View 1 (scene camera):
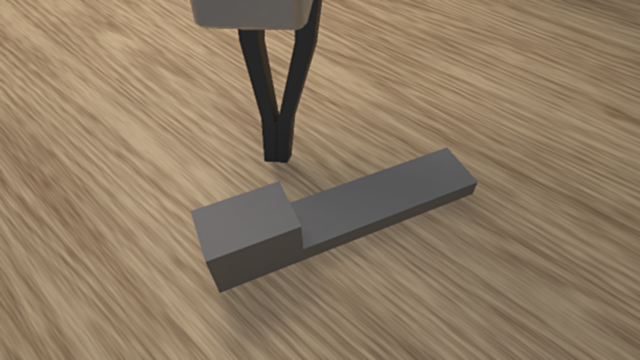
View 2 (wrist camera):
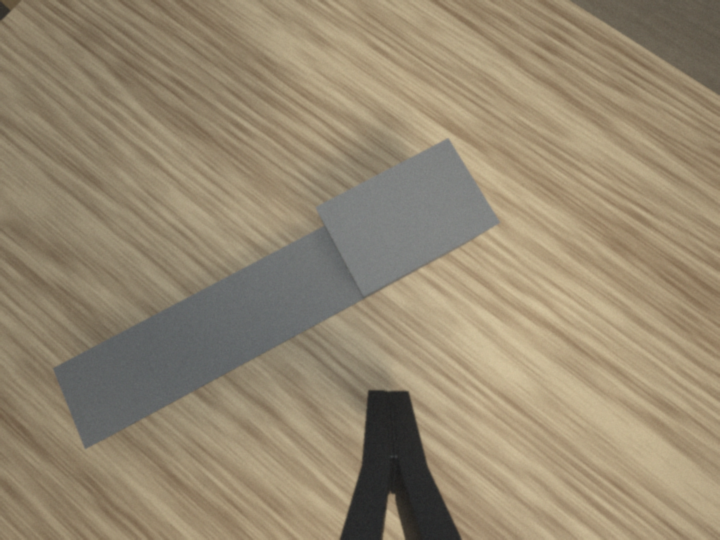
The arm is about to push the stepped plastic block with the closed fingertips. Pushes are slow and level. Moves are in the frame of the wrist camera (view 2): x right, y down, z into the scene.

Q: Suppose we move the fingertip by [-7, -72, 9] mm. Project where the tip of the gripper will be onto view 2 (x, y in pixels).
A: [368, 226]

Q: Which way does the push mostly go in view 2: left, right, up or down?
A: up

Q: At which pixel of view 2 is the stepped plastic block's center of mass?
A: [315, 276]

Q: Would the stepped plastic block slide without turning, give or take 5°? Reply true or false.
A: false

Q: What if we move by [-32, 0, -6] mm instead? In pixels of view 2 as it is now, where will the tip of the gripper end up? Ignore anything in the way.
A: [301, 415]

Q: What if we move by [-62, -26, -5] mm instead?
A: [222, 344]
